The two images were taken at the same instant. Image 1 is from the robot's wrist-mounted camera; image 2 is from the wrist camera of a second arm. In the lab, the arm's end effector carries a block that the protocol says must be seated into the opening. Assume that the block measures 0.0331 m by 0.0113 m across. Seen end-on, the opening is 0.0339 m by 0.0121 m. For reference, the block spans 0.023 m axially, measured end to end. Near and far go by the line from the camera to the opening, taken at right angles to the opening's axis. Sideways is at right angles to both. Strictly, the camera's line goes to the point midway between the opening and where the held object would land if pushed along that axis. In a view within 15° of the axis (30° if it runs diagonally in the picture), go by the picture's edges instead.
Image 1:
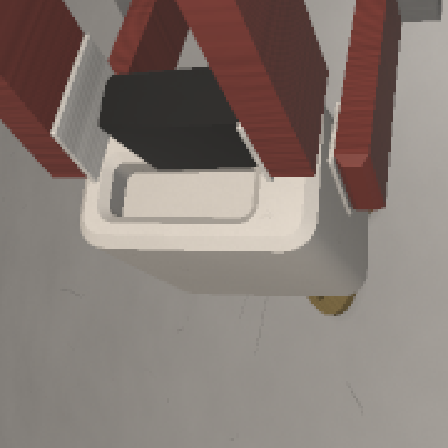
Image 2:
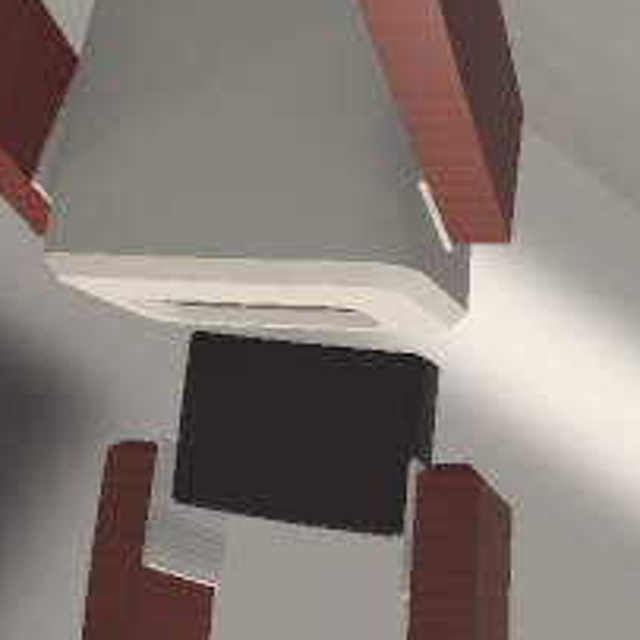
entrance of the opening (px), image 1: (175, 186)
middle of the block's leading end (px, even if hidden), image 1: (227, 142)
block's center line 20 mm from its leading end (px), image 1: (183, 102)
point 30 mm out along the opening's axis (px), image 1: (108, 132)
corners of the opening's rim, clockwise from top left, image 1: (111, 160), (253, 157), (248, 214), (103, 213)
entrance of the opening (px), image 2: (250, 314)
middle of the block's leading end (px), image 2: (313, 348)
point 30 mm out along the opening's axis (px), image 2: (238, 524)
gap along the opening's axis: 6 mm
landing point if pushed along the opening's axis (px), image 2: (316, 307)
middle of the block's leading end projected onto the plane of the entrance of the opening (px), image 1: (236, 152)
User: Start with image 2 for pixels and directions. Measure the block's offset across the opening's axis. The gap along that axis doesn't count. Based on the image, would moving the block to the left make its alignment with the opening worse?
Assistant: No
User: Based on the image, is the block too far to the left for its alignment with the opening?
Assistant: No
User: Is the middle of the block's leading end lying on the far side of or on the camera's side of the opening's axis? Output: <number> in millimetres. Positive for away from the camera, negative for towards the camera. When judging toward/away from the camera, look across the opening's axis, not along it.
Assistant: -12
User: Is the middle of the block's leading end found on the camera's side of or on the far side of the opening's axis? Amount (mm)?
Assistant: camera's side, 12 mm
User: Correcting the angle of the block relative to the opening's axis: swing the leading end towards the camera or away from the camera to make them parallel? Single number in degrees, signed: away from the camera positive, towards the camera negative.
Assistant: 1.4
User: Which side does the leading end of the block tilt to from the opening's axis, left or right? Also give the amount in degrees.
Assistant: right, 3.0°
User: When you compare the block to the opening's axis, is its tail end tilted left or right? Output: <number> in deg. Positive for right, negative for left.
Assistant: -3.0
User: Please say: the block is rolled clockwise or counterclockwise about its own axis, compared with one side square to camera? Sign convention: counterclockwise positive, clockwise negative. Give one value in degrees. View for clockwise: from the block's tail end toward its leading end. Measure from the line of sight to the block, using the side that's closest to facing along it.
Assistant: 22.1
